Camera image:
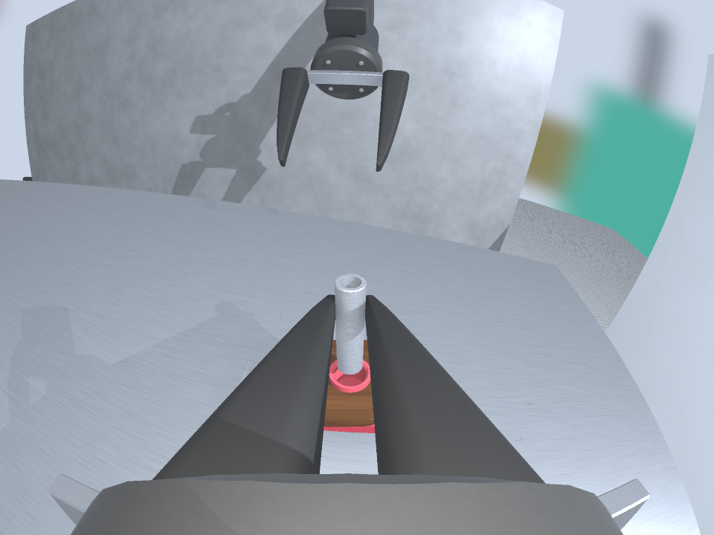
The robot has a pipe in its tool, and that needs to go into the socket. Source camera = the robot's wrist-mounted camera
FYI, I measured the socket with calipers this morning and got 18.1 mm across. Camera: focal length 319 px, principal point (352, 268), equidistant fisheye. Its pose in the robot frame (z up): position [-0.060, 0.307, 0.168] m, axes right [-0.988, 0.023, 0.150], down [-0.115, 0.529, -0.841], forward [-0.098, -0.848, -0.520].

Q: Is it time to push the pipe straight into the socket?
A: Yes. It's lined up and straight, so slide it straight in.

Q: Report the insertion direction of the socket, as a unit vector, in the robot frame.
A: [-0.14, 0.00, -0.99]

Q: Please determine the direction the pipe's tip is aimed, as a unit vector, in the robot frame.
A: [-0.14, 0.00, -0.99]

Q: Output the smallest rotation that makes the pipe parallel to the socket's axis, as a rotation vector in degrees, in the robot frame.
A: [0, 0, 0]

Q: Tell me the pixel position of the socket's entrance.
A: (350, 371)

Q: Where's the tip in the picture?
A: (349, 364)

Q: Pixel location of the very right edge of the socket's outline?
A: (366, 371)

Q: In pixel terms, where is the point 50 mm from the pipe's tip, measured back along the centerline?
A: (350, 291)

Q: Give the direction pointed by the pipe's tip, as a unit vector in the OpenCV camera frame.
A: [-0.01, 0.85, 0.53]

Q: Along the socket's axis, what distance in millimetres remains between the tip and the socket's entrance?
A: 6.2 mm

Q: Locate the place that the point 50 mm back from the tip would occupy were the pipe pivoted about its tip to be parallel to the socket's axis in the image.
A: (350, 291)

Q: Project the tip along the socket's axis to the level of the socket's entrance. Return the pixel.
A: (349, 371)

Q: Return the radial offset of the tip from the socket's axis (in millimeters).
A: 0.2 mm

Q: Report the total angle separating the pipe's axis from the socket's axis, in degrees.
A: 0°
